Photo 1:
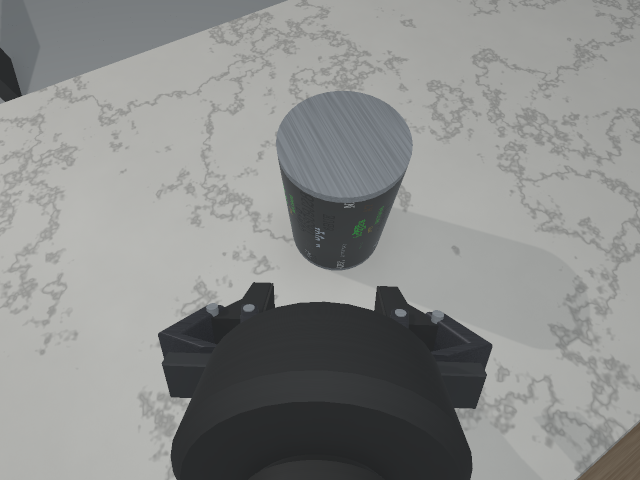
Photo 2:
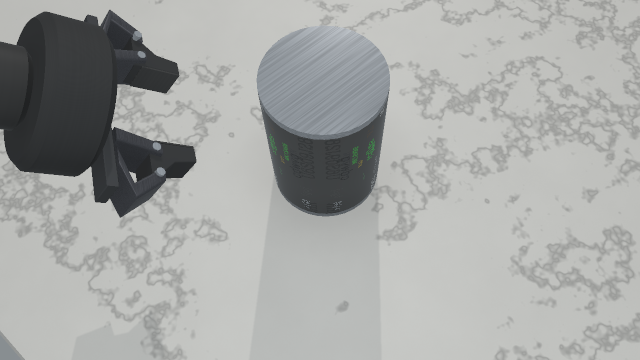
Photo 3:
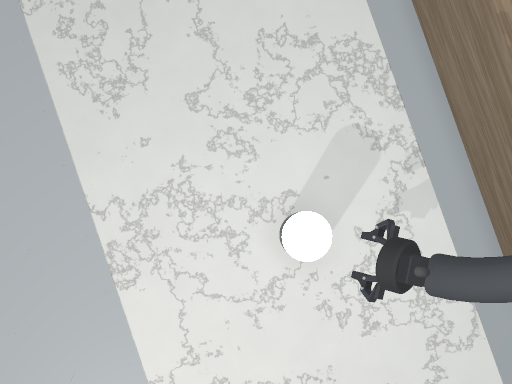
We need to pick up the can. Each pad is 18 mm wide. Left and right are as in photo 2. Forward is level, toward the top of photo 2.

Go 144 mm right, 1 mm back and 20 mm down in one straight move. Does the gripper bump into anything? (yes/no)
yes
